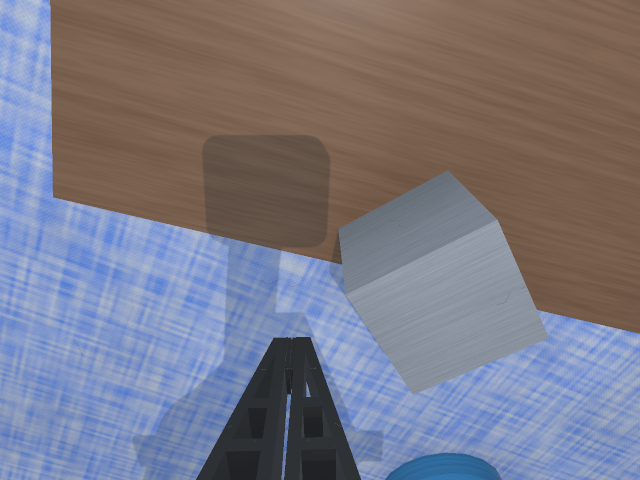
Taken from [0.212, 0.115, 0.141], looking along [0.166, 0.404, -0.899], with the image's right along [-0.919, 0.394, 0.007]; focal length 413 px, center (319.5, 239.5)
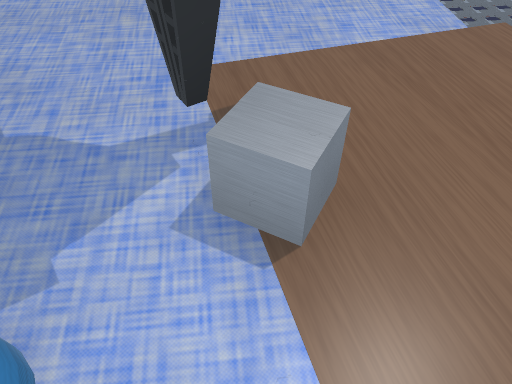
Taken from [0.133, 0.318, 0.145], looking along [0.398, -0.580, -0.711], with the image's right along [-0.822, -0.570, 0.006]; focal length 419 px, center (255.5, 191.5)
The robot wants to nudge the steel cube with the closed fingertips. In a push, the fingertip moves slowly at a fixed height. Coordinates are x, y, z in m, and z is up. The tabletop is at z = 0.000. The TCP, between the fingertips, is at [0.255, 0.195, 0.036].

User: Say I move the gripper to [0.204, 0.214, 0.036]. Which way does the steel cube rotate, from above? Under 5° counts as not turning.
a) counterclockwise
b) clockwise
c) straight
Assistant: a
